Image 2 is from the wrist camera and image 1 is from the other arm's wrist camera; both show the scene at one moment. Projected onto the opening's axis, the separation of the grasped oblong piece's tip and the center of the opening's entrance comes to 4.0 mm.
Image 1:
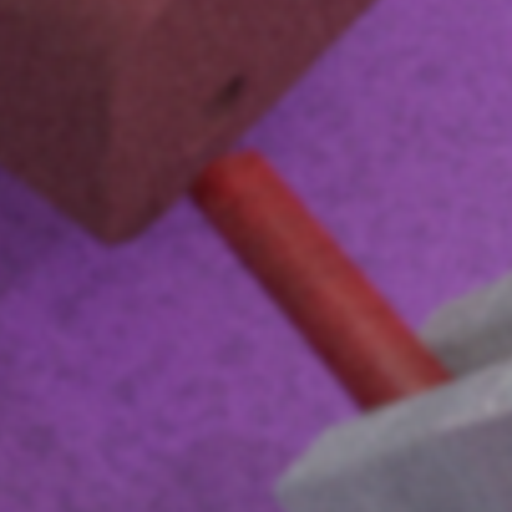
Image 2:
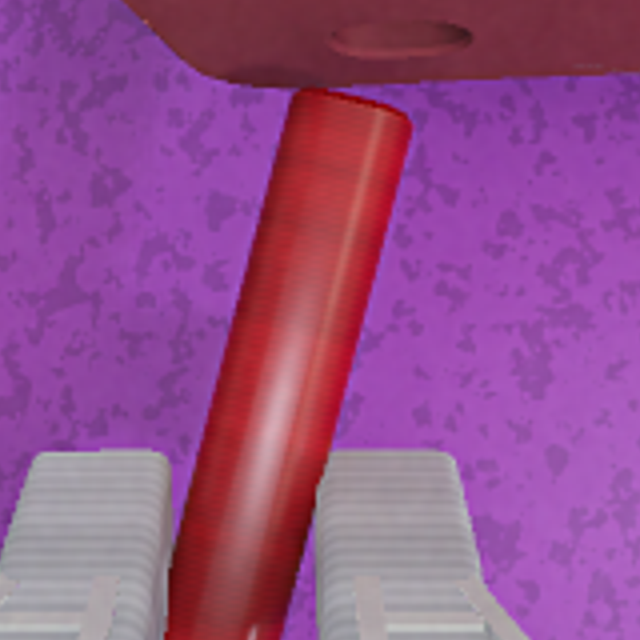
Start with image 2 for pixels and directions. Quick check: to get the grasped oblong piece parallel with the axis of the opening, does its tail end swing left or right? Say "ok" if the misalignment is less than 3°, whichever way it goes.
Right
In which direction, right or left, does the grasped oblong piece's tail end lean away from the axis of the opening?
Left
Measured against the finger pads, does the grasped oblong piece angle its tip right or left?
Right
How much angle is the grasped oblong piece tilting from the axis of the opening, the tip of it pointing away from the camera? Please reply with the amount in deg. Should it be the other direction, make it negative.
-4.0
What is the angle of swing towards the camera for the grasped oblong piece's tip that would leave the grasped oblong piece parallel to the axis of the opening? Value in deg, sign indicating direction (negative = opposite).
-4.0
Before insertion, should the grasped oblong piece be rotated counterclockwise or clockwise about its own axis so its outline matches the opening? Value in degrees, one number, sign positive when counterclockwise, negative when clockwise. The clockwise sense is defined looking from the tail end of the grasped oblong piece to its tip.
+13.8
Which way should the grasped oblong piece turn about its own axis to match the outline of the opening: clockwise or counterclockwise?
Counterclockwise
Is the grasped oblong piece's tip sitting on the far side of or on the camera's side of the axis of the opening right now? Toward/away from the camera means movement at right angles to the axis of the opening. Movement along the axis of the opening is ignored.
Far side
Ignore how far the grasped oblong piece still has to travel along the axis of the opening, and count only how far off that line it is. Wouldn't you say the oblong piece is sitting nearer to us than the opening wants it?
No
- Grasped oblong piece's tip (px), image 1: [220, 170]
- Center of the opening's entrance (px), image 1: [215, 114]
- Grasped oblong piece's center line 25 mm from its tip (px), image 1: [370, 350]
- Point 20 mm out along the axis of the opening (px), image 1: [370, 220]
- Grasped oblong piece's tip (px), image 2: [354, 102]
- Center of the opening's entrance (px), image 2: [400, 40]
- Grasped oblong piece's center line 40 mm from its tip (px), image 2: [220, 620]
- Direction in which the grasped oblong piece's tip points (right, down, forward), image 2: [0.25, -0.96, -0.08]
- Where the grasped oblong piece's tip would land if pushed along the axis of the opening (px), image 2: [354, 52]
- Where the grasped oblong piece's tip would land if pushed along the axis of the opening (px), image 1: [190, 150]
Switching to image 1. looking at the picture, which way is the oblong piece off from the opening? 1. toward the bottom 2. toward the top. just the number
1
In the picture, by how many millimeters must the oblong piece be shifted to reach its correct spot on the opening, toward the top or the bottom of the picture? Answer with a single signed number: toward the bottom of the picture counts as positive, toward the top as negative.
-4.5 mm
